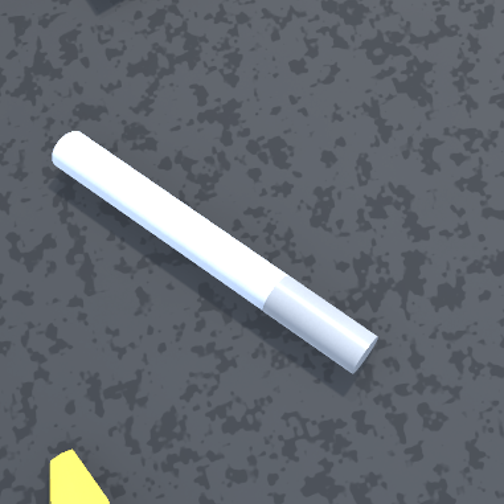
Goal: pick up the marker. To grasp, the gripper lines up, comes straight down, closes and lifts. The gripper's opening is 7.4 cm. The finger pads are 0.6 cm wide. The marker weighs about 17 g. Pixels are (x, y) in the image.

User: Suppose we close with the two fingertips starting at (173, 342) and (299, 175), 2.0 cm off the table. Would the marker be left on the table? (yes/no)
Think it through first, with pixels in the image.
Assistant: Way in: clear.
Between the pads: nothing. They close 0.4 cm short of it.
Answer: yes
